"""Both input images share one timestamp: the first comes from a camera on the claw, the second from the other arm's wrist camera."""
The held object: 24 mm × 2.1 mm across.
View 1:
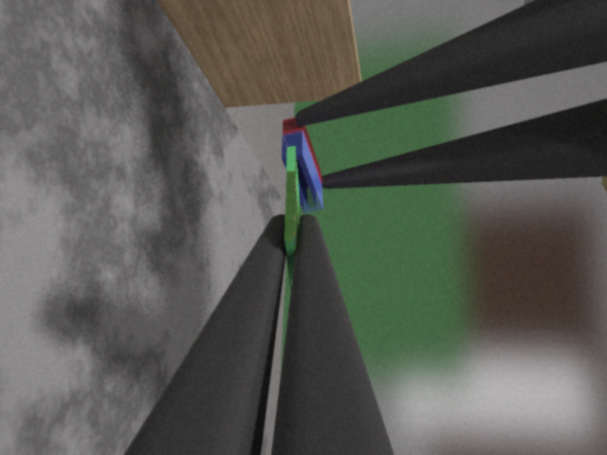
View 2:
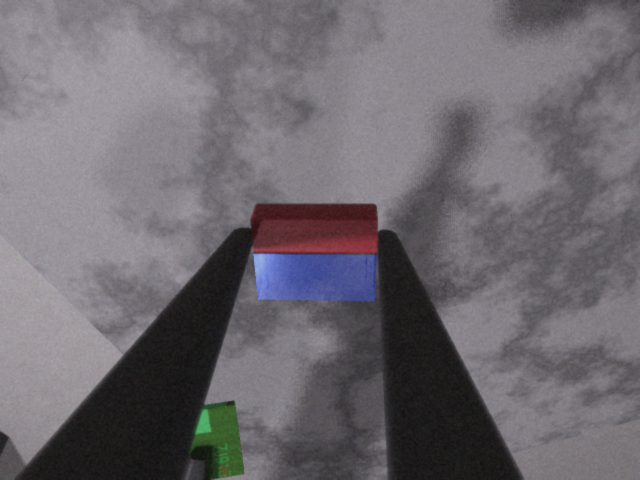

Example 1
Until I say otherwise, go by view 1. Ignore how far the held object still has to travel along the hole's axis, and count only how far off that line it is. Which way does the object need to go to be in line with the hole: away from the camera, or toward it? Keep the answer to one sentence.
It needs to go away from the camera.

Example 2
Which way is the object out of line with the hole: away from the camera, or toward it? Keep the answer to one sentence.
It is out of line toward the camera.

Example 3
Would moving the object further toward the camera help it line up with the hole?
No

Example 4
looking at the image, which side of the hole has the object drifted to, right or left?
left

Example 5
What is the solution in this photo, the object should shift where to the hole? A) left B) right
B

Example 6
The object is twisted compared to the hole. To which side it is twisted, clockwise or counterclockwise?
Clockwise
